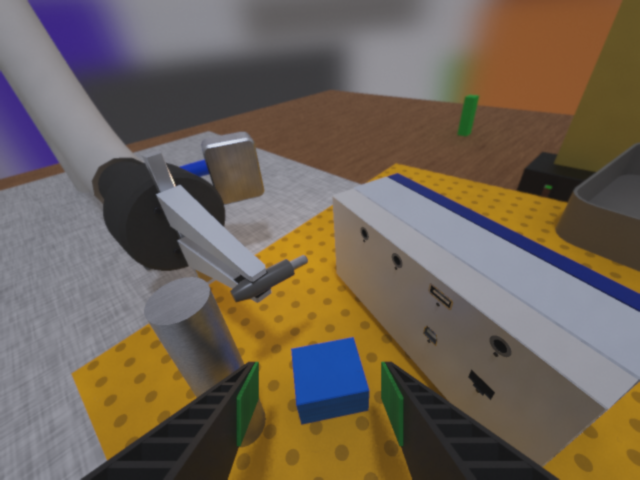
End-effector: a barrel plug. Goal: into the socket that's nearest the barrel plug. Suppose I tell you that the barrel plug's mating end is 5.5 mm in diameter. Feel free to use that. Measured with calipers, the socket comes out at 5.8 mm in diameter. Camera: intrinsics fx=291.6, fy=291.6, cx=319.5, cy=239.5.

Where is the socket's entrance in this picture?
(364, 233)
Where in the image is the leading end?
(306, 258)
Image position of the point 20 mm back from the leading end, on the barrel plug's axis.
(275, 274)
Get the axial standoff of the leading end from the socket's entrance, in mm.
42.9
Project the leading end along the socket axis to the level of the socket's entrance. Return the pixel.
(368, 233)
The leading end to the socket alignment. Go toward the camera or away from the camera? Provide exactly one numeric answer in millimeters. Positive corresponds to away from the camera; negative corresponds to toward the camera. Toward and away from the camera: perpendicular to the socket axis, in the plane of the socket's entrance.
4.5
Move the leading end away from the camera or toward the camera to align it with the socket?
Away
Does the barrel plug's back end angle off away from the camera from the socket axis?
No
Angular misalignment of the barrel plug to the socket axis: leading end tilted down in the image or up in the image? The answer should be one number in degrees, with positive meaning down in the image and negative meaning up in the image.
-5
